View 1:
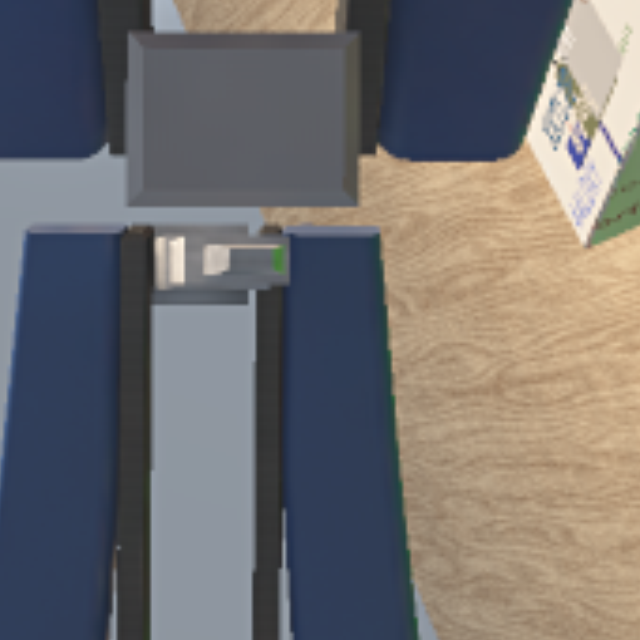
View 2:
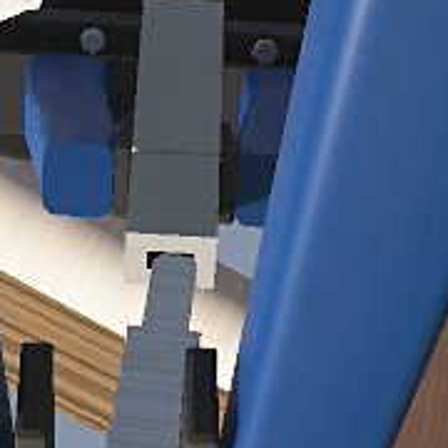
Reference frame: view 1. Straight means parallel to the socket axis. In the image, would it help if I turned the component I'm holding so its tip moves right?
No
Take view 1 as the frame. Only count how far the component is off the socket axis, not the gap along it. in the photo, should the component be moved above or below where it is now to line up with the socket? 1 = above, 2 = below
1
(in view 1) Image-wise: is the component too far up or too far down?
Too far down
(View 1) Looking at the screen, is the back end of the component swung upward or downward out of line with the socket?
downward
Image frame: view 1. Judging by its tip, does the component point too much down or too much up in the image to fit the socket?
up
